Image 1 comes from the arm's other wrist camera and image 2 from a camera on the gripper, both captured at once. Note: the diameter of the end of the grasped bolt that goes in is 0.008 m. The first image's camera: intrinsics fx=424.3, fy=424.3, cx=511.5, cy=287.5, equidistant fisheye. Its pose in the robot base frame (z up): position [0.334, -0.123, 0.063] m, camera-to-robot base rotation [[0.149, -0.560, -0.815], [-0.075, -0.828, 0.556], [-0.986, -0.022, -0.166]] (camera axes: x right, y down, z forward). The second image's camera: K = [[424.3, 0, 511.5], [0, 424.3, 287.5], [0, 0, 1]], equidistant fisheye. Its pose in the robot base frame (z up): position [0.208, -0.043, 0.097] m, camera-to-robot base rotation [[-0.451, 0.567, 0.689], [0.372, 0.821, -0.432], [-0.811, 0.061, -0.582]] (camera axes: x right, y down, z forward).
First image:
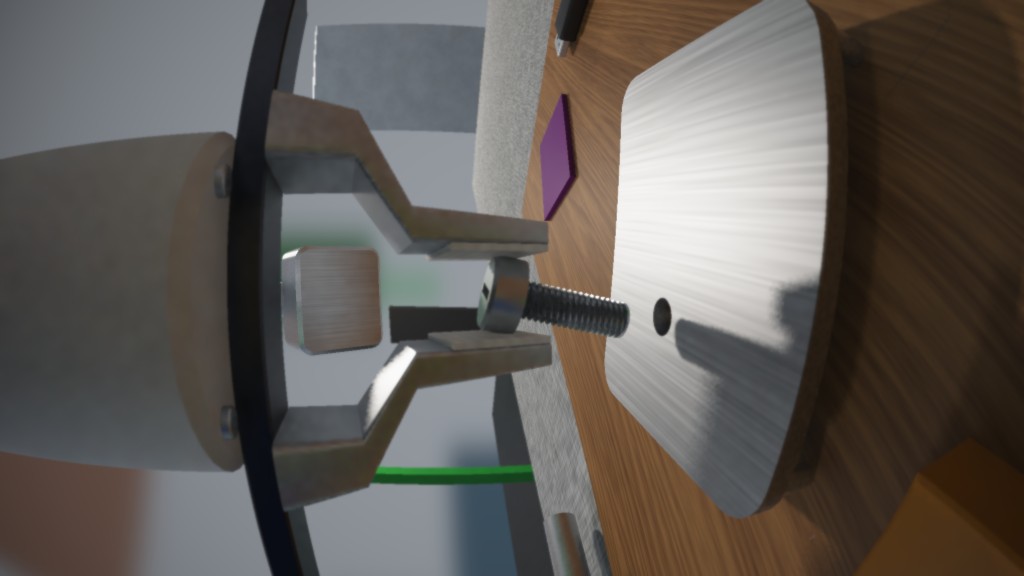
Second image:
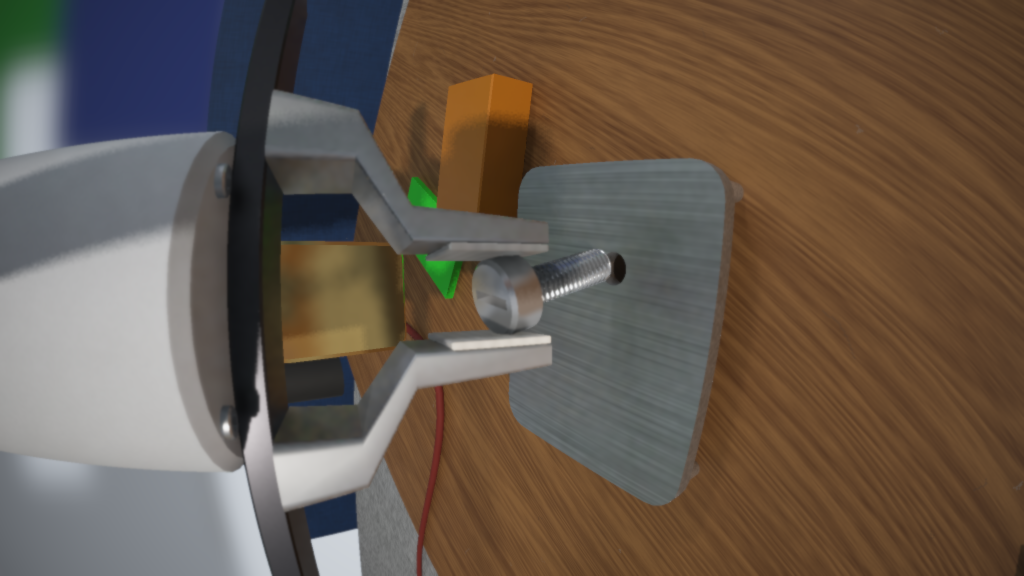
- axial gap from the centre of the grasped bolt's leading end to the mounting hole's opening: 8.3 mm
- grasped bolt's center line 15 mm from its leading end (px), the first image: (557, 306)
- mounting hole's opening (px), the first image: (661, 316)
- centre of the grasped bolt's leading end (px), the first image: (621, 320)
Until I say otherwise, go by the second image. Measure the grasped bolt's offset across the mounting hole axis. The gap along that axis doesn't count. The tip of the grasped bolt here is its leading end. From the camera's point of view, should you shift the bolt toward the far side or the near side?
The far side
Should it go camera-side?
No.
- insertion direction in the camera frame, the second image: [0.81, -0.06, 0.58]
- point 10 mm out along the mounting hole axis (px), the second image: (585, 270)
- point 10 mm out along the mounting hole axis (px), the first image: (620, 316)
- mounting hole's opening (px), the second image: (613, 268)
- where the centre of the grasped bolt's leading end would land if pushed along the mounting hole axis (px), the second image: (621, 264)
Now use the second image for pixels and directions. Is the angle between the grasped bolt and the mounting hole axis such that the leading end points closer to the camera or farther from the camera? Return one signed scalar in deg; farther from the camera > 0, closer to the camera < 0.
-2
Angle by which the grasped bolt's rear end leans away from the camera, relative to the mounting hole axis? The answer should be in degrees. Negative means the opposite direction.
2
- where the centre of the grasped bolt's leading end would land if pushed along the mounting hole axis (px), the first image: (655, 320)
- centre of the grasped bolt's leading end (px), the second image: (599, 264)
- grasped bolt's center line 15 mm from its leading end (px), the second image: (550, 280)
